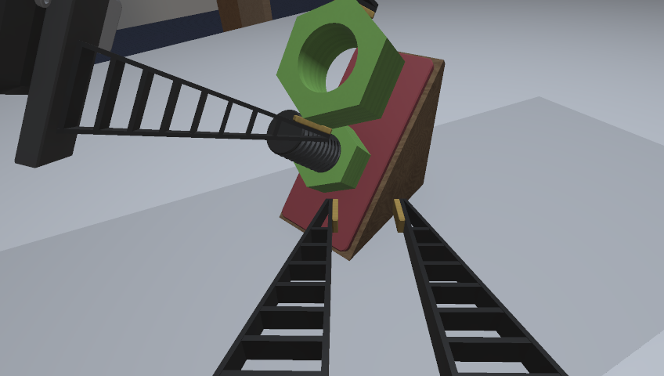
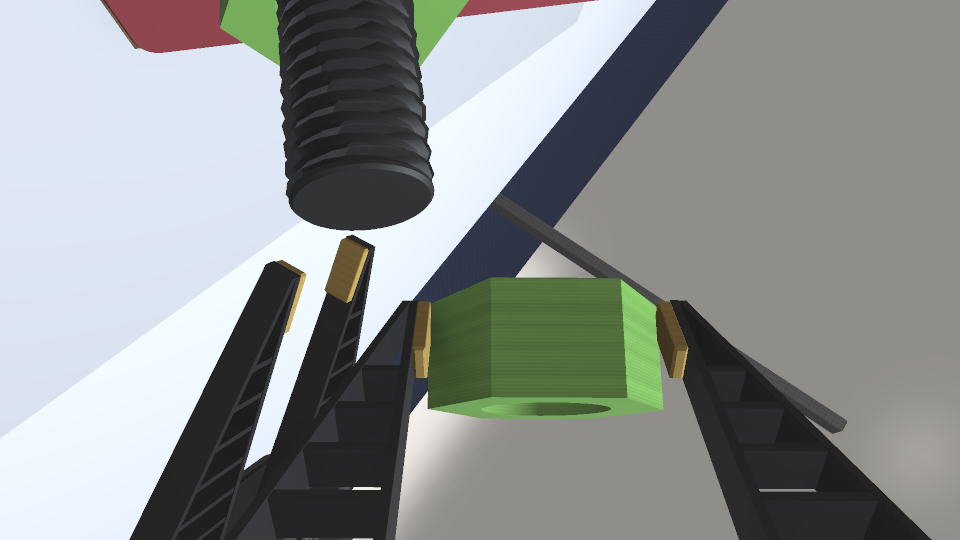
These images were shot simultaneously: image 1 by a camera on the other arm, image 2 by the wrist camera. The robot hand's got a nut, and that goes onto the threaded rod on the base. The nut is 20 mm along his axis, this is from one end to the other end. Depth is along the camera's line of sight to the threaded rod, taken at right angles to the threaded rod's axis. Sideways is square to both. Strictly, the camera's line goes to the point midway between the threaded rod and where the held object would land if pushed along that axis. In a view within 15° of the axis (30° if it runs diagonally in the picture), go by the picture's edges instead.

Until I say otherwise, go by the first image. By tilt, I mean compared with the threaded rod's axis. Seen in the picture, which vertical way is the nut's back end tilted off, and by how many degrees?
Down, 7°
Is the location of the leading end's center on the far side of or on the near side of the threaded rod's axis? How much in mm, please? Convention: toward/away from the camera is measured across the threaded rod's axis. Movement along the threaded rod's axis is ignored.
23.4 mm to the near side
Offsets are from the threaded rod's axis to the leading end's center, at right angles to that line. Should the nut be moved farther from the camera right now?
Yes
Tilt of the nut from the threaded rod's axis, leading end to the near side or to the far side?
Far side
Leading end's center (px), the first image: x=351, y=77
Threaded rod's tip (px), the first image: x=283, y=131
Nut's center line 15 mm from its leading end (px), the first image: x=333, y=63
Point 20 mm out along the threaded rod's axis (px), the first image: x=255, y=116
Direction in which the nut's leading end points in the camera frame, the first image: [0.49, 0.04, 0.87]
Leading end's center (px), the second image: x=542, y=304
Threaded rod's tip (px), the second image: x=362, y=202
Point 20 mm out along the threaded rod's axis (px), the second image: x=373, y=322
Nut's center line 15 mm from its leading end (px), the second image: x=544, y=380
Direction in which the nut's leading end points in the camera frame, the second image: [0.00, -0.96, 0.28]
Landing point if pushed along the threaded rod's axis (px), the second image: x=533, y=251
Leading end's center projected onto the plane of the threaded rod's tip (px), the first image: x=362, y=89
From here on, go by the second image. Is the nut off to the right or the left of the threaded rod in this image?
The right
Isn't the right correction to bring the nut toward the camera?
Yes
